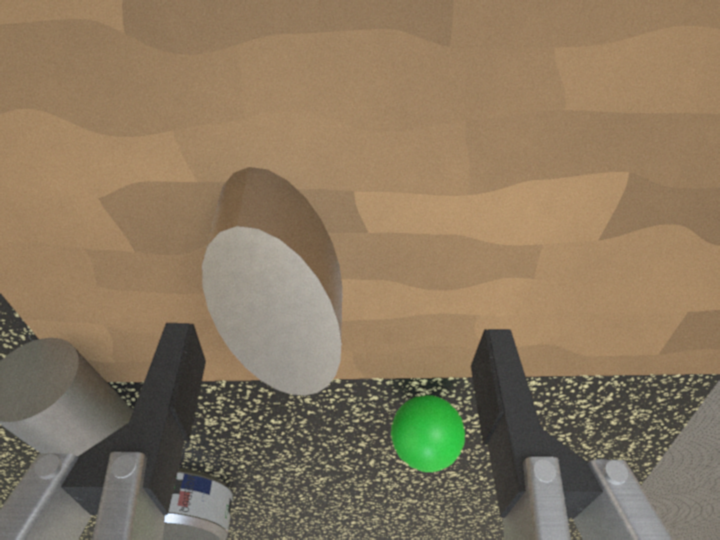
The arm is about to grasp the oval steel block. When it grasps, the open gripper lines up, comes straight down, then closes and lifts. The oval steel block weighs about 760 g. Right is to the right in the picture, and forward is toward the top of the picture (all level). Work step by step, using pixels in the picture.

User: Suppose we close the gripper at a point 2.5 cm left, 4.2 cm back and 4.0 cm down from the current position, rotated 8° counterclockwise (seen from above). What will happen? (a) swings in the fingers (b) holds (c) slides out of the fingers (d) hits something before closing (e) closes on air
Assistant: Open fingertips: [181, 322] and [375, 309]
Their height above the table: 2.2 cm
Way in: clear.
The fingers overlap it by 0.6 cm from their tips.
Width at the pads: 4.3 cm
Once gripped, the pads press on it head-on.
Weight: about 760 g
Center of mass: [281, 297], 0.1 cm horizontally from the middle of where it's gripped
The pads can hold that.
Answer: b
